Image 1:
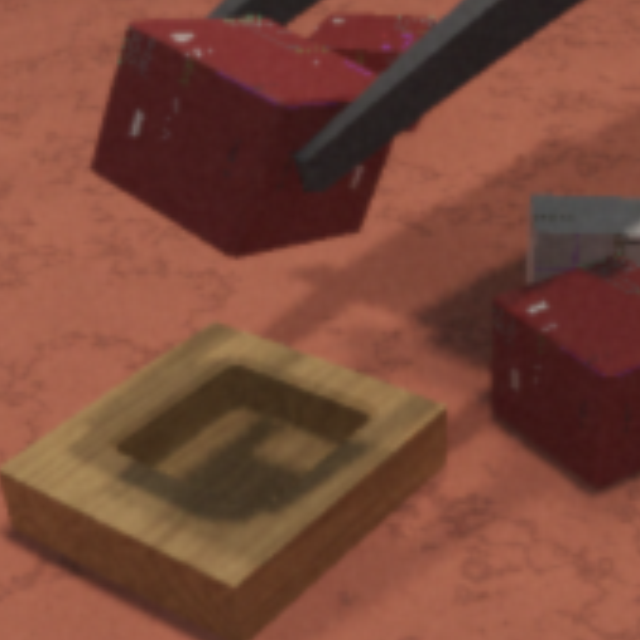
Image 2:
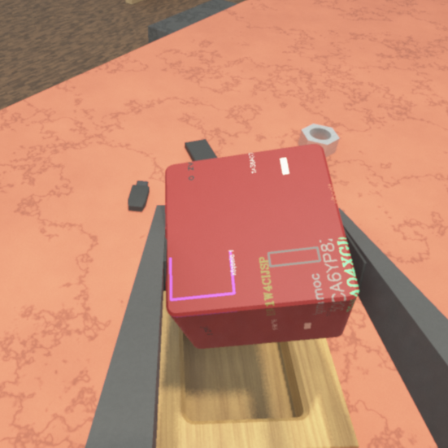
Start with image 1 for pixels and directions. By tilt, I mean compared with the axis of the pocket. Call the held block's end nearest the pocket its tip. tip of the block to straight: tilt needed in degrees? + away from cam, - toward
+1.9°
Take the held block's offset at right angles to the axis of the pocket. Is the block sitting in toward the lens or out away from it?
out
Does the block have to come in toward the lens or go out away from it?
in
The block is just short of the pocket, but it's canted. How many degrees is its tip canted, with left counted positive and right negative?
+21.0°
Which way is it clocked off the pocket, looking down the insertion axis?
Clockwise
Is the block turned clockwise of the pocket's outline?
Yes.
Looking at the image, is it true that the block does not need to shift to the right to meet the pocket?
Yes
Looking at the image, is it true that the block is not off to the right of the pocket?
No
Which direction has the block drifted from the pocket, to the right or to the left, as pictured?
It has drifted to the right.
